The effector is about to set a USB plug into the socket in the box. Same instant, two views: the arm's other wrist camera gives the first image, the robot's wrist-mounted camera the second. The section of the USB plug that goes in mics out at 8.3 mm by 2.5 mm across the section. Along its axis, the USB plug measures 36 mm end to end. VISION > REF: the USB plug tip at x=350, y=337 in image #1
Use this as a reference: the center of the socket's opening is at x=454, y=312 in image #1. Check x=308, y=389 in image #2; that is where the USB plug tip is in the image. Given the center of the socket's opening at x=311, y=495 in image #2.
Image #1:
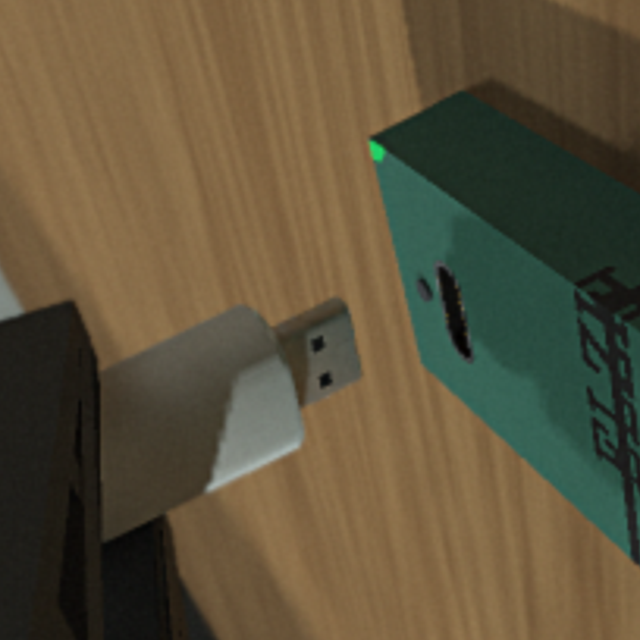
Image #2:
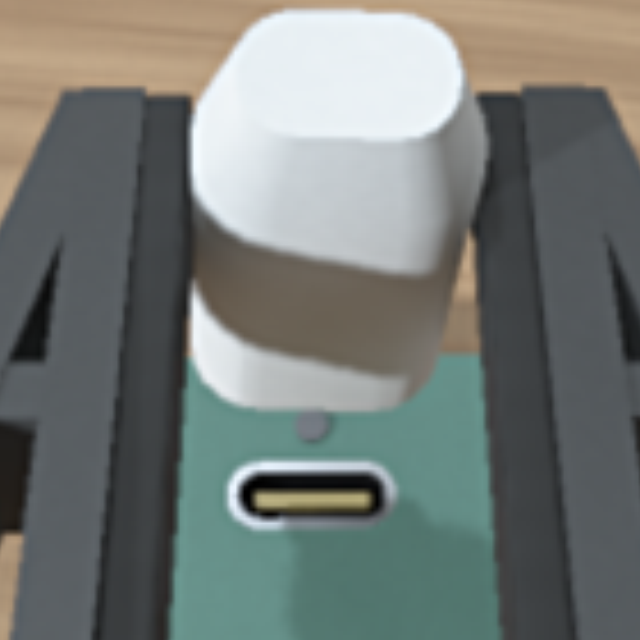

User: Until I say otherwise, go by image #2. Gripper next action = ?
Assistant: Tilt the USB plug's rear end 3° left and 2° away from the camera, pivoting on its tip. Move the USB plug 3.3 mm towards the camera. Then guide it straight in.
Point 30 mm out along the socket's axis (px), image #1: x=120, y=484
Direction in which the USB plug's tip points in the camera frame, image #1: [0.90, -0.44, 0.09]
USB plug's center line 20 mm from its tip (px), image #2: x=328, y=235
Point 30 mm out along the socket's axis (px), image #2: x=305, y=260
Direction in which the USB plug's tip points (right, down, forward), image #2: [-0.04, 0.44, 0.90]
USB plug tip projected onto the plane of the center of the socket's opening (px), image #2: x=310, y=442
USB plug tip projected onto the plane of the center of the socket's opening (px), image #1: x=433, y=295
